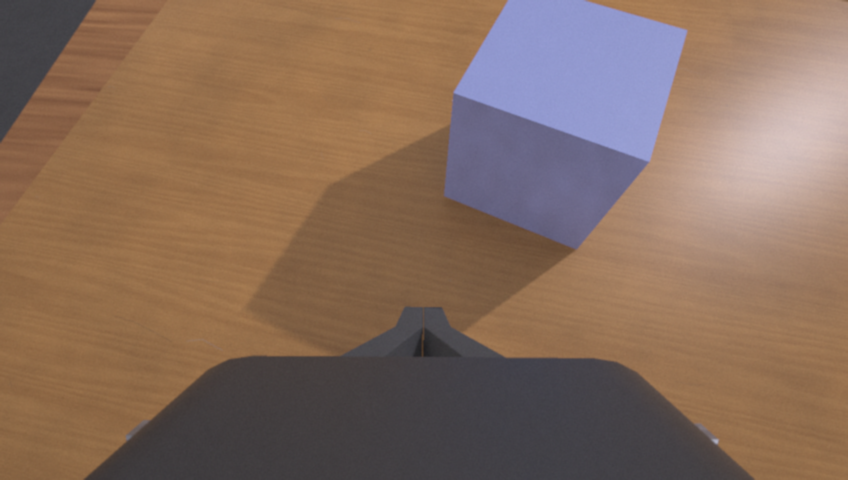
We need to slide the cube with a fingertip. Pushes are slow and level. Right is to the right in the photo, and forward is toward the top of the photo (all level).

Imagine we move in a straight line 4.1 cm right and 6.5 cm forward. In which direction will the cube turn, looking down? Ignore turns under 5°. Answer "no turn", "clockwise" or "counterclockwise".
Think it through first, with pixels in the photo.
The push goes from (423, 330) to (517, 183).
In the photo, it goes mostly up.
The center of mass is at (549, 123). Projected to the push's height, it's at (539, 149).
The push's line passes through the center of mass.
Pushing up, through the center of mass, slides it with almost no turn.
Answer: no turn

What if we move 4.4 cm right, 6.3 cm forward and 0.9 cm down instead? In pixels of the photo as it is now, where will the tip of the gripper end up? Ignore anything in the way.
(518, 198)
